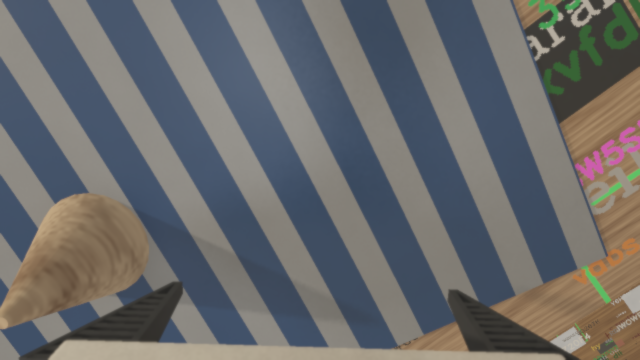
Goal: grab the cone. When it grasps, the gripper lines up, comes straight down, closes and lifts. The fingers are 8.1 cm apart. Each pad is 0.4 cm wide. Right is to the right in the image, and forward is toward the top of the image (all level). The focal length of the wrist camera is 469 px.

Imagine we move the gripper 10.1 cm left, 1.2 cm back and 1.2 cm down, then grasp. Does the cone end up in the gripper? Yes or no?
Yes

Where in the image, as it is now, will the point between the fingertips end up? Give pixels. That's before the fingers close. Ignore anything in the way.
[16, 306]

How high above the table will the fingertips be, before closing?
5.2 cm
